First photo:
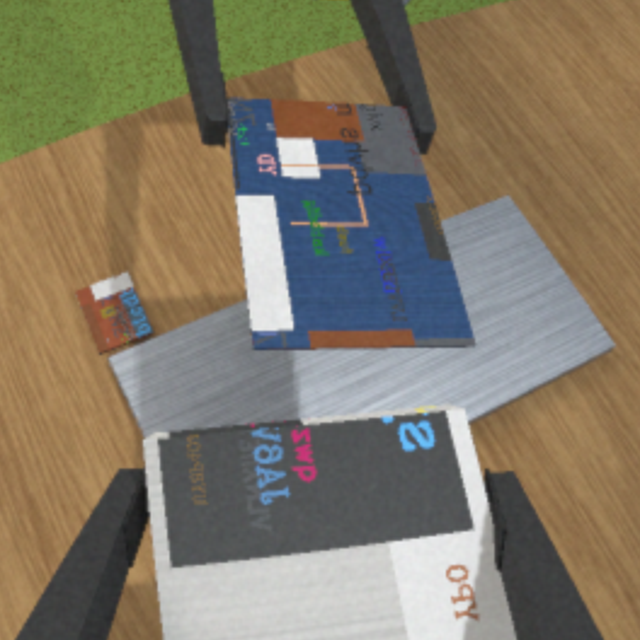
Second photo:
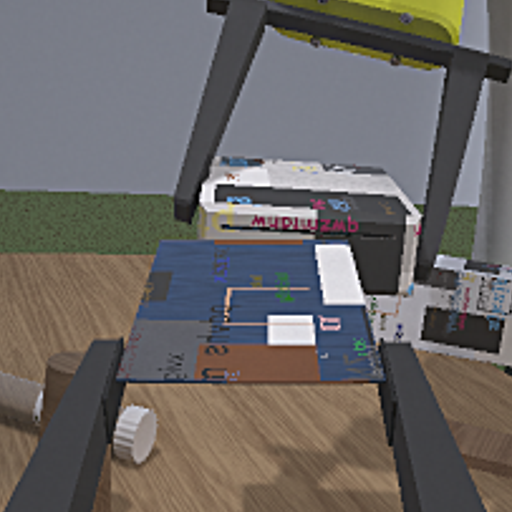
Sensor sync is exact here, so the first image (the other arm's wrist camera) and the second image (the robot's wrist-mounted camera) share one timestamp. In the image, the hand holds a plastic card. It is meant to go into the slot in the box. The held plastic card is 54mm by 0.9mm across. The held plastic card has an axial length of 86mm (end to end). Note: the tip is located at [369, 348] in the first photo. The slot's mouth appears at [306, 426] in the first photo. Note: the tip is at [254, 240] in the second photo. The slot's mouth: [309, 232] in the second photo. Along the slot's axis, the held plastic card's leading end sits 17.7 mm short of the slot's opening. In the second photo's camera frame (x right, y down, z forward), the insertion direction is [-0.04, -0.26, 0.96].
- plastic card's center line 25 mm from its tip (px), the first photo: [351, 263]
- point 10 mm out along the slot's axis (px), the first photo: [299, 386]
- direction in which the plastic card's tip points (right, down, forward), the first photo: [0.15, 0.86, -0.50]
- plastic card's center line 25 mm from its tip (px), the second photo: [253, 271]
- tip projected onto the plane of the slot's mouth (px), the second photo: [252, 224]
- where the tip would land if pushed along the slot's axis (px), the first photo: [384, 416]
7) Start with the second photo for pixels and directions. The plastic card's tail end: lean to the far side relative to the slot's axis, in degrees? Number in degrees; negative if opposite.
2.9
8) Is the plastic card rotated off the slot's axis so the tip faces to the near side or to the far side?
near side
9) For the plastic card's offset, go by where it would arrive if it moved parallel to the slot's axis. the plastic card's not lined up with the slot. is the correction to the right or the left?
to the right
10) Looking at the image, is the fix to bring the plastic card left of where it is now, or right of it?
The fix is to bring it right.
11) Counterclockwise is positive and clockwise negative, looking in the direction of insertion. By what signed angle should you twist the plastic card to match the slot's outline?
-4.0°
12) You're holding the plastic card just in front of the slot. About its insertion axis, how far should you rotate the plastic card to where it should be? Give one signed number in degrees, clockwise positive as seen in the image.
+4.0°
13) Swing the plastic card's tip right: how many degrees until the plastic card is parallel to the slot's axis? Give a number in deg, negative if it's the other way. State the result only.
-2.5
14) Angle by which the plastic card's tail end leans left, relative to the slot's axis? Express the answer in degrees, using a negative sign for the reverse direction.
2.5
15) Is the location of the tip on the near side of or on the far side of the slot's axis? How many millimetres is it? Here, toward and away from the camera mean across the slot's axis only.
5.9 mm to the near side
